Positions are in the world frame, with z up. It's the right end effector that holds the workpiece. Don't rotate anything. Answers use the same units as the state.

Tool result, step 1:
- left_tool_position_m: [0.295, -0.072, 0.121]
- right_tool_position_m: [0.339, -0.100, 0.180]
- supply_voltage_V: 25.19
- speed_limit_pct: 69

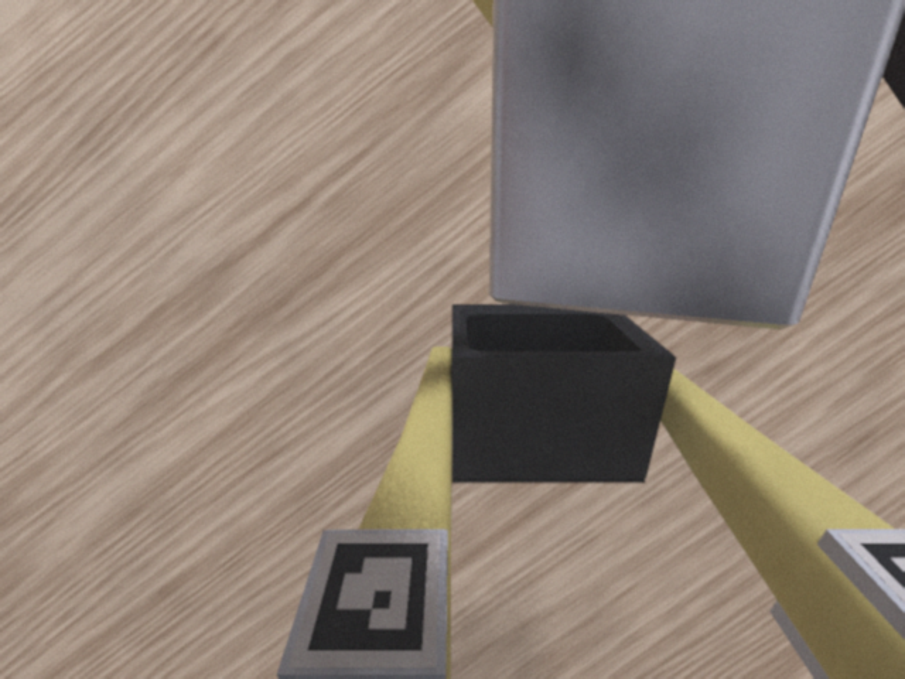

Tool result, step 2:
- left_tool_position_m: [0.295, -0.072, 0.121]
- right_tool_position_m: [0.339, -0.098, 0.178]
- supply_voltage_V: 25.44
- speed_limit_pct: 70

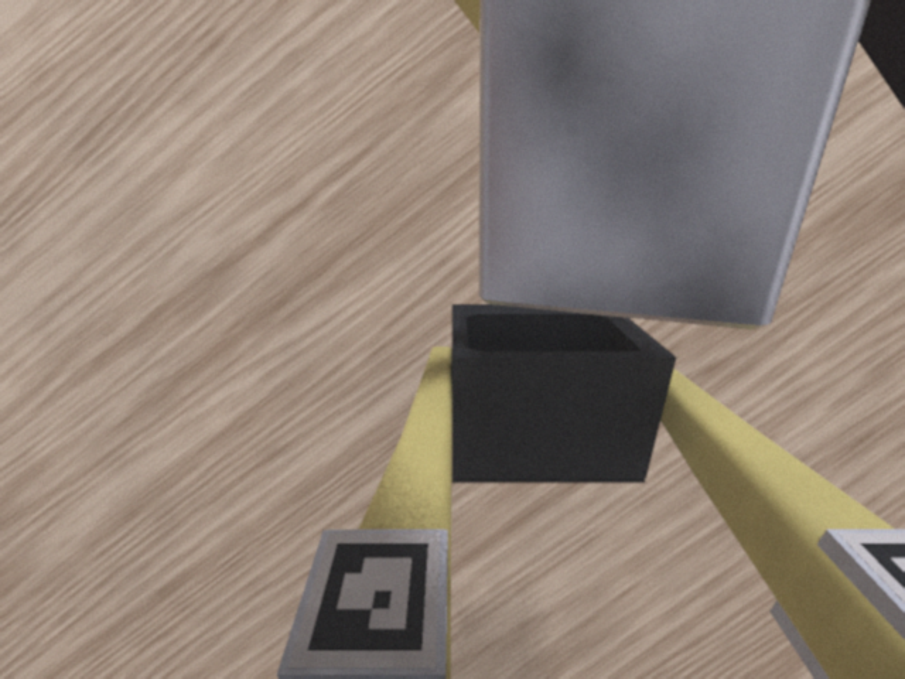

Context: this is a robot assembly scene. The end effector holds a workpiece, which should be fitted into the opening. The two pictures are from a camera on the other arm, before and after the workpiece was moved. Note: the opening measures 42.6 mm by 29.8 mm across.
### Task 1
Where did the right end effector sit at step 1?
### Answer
[0.339, -0.100, 0.180]
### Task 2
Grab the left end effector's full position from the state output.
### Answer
[0.295, -0.072, 0.121]
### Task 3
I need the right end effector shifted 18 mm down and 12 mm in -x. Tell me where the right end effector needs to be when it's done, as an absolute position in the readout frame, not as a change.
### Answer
[0.327, -0.098, 0.160]
